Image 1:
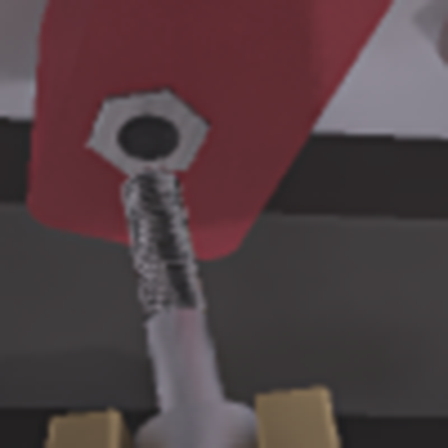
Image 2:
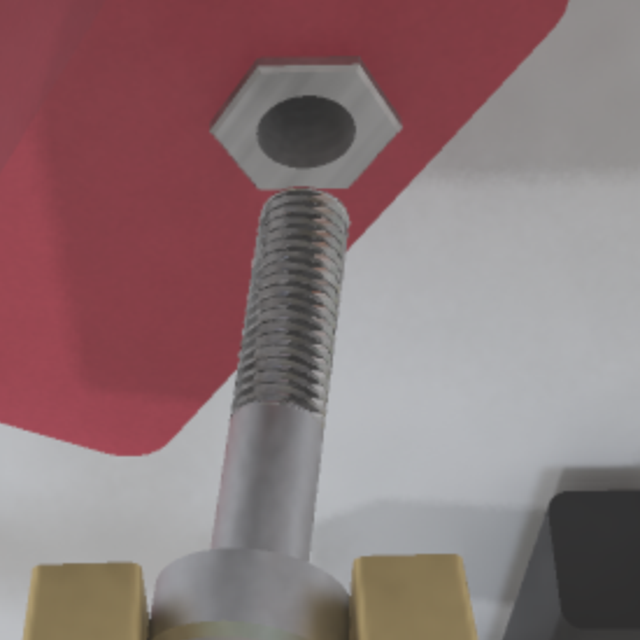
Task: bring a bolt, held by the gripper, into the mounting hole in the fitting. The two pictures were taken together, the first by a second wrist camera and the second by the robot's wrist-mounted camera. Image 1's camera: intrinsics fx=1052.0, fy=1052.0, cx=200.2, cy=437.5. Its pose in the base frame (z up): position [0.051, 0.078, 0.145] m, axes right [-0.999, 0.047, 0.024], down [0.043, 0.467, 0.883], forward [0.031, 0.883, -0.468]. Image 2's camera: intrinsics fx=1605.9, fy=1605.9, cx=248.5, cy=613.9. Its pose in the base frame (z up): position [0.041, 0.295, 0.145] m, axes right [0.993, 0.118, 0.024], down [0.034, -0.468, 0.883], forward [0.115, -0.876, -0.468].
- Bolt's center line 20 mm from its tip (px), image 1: (173, 305)
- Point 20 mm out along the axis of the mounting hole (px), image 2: (315, 308)
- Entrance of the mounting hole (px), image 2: (306, 133)
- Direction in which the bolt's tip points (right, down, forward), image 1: [-0.17, -0.87, 0.47]
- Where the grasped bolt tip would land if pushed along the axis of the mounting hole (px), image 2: (301, 137)
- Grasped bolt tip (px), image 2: (305, 215)
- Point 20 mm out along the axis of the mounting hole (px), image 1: (148, 252)
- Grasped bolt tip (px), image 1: (150, 186)
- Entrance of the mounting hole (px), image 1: (148, 138)
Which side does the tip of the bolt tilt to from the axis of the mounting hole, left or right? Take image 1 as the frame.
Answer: Left
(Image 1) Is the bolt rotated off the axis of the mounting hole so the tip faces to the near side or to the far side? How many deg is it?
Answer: 1° to the far side
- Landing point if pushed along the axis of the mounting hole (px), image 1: (150, 135)
